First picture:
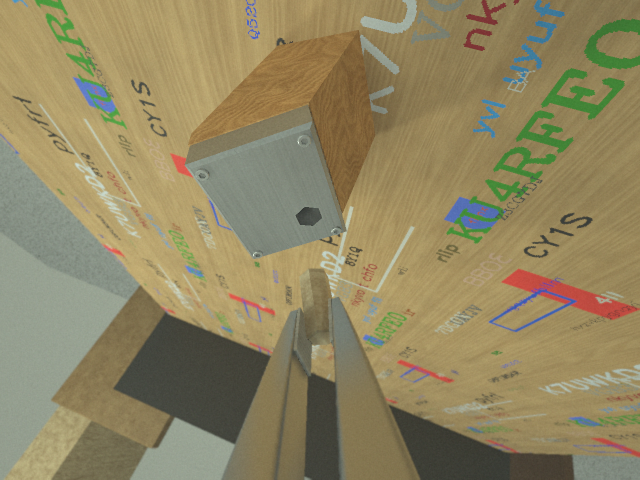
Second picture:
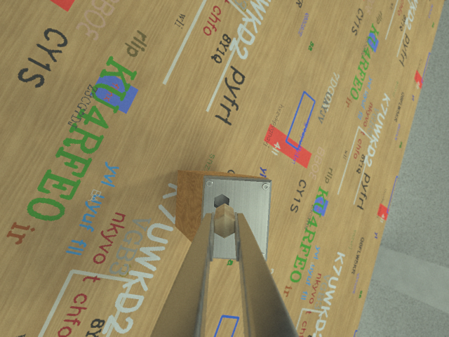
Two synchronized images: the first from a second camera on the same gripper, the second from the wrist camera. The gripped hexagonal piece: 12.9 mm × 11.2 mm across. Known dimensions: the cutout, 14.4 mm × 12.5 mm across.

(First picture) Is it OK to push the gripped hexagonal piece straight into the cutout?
Not yet. Twist the gripped hexagonal piece 3 deg clockwise, as seen from its tail end. Move the gripped hexagonal piece 2.4 mm to the right. Then slide it straight in.
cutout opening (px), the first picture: (308, 216)
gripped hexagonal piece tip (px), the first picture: (313, 275)
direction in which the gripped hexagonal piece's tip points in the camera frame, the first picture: [-0.14, -0.71, 0.69]
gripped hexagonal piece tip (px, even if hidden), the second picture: (224, 212)
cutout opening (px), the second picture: (221, 202)
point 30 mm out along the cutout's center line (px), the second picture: (221, 210)
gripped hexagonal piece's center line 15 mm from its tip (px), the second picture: (224, 219)
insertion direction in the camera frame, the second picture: [0.00, -0.02, 1.00]
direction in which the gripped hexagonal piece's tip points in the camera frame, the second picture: [0.01, -0.03, 1.00]
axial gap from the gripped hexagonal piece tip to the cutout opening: 37.4 mm
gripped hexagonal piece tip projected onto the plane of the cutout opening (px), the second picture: (224, 202)
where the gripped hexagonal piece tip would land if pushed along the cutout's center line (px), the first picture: (304, 218)
